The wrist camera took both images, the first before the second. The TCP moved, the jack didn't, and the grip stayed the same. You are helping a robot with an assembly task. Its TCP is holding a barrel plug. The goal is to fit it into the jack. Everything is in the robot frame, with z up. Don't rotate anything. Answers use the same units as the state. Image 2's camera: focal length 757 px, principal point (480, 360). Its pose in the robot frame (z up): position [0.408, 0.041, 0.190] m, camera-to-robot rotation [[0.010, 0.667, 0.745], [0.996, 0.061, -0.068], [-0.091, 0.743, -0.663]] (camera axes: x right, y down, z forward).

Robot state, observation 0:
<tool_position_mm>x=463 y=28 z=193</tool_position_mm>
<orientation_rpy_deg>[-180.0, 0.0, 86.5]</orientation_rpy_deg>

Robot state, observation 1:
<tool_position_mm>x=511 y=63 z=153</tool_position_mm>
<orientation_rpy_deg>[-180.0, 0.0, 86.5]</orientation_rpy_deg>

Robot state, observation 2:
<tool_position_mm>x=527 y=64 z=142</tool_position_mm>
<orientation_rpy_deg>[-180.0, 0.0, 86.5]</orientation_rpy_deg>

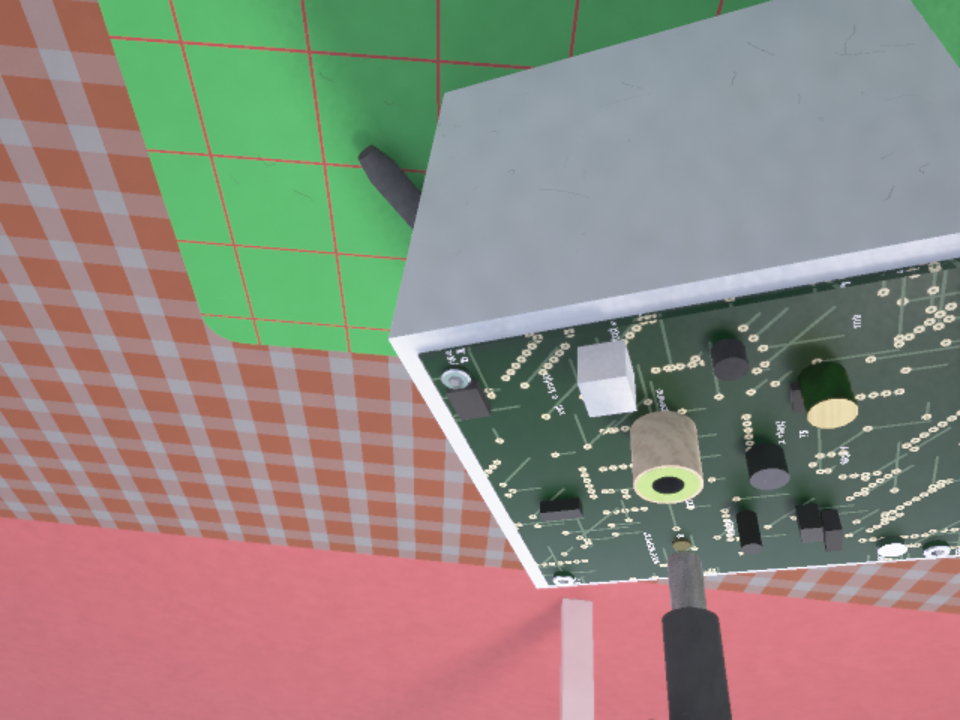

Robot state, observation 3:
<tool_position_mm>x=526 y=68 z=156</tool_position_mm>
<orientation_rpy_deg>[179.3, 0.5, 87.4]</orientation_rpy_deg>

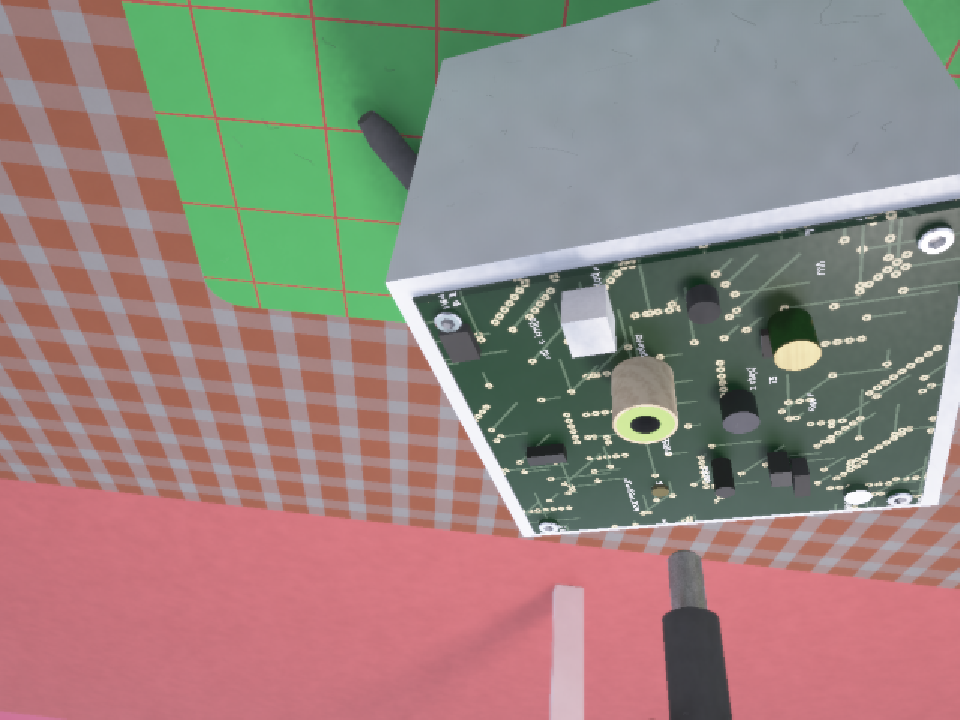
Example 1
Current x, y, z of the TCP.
x=526 y=68 z=156
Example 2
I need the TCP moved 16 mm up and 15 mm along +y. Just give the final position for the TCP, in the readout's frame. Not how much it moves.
x=526 y=83 z=172
